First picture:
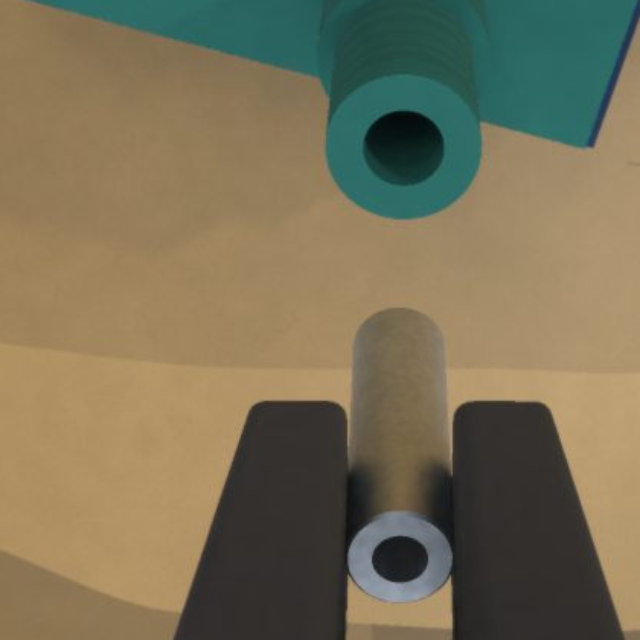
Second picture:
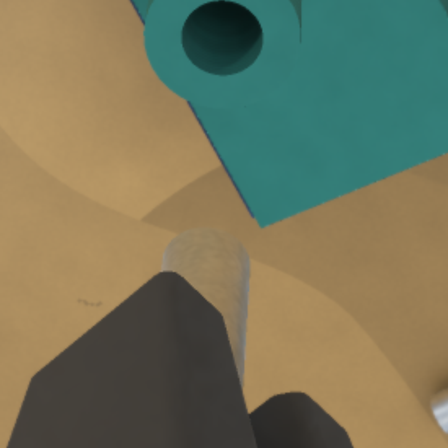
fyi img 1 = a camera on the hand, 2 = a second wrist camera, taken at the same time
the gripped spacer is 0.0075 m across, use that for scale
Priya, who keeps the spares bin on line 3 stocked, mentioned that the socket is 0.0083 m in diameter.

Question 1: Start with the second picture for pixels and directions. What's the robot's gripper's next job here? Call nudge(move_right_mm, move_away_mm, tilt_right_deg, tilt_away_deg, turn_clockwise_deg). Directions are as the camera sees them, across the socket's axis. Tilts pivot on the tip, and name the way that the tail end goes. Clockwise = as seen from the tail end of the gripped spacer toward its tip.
nudge(-0.4, -0.2, 0, 0, 0)
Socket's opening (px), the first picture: (403, 148)
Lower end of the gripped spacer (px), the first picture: (398, 348)
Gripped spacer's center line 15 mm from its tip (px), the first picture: (399, 445)
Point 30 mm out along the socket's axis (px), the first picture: (403, 279)
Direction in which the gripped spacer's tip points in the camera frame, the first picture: [-0.02, -0.43, 0.90]
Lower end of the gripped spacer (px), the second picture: (206, 265)
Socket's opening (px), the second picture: (222, 38)
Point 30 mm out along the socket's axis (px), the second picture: (208, 188)
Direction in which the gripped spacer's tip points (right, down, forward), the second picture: [0.04, -0.60, 0.80]
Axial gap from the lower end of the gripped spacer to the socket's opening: 42.3 mm
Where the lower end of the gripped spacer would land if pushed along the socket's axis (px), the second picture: (225, 40)
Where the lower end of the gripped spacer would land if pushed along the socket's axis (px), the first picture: (399, 149)
